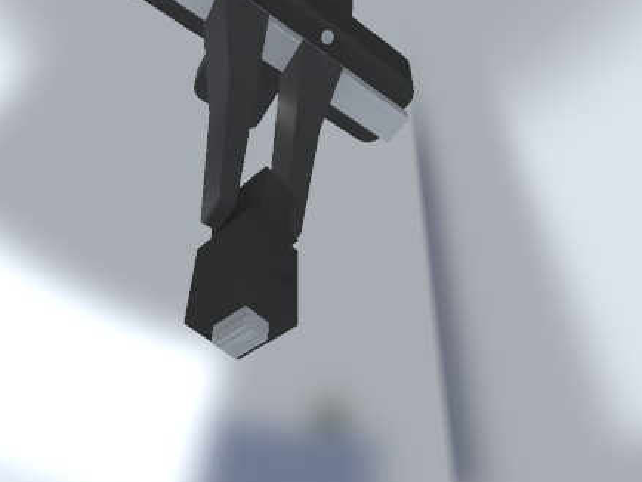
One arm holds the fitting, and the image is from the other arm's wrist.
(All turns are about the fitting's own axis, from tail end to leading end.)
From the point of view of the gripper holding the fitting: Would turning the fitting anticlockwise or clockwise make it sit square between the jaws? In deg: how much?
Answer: clockwise, 16°
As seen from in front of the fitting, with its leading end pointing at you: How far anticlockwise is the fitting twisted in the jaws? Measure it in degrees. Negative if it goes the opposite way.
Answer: -16
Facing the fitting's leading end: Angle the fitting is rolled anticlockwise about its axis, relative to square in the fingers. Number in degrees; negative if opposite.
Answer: -16
